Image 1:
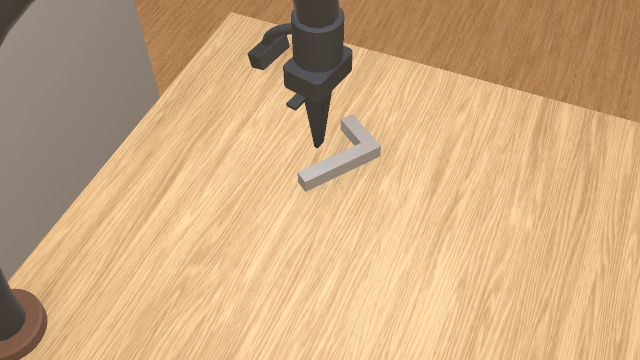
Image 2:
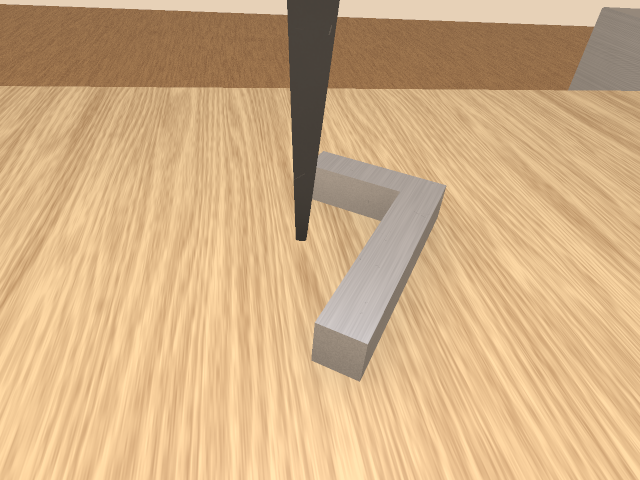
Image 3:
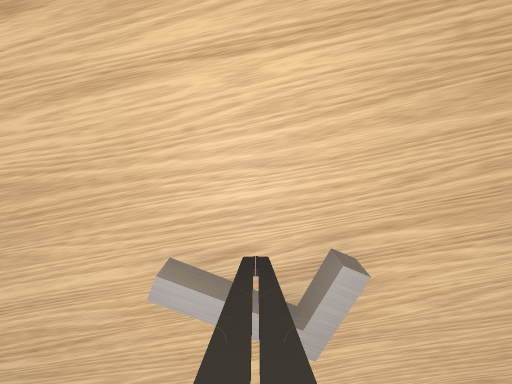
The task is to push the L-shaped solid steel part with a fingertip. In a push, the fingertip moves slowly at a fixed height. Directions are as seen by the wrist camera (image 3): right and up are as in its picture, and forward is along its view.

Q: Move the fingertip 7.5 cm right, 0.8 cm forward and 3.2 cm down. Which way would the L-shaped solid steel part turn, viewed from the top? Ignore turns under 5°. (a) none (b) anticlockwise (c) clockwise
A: c
